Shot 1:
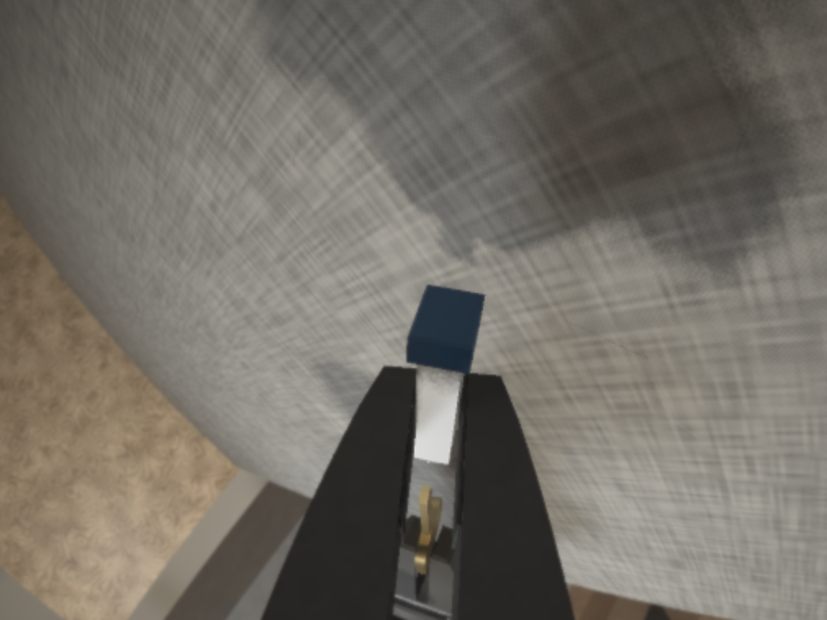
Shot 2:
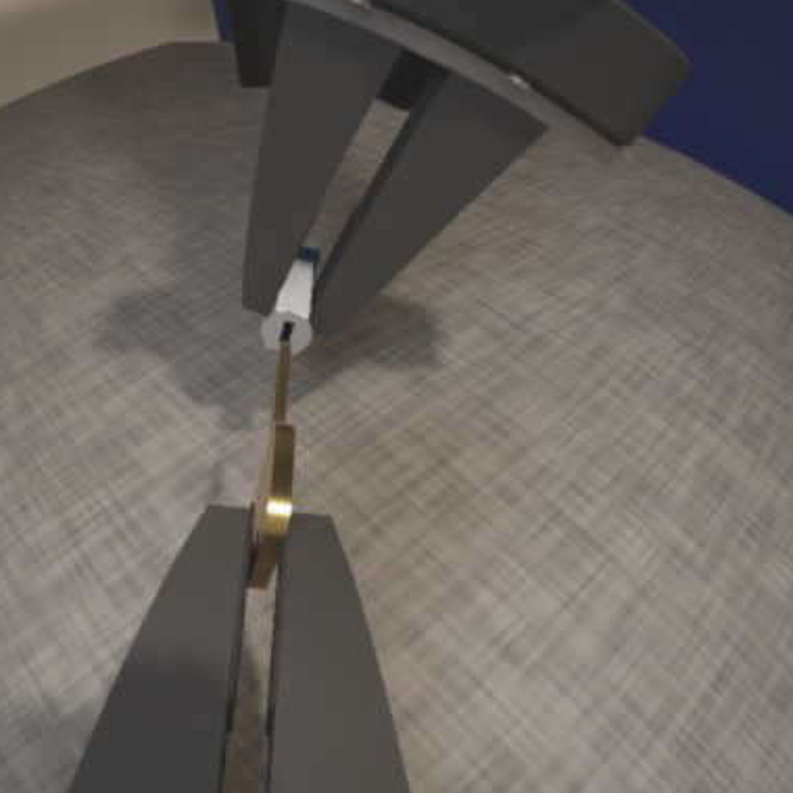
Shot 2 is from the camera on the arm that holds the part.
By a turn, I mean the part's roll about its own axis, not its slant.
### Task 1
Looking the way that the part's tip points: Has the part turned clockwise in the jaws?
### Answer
yes
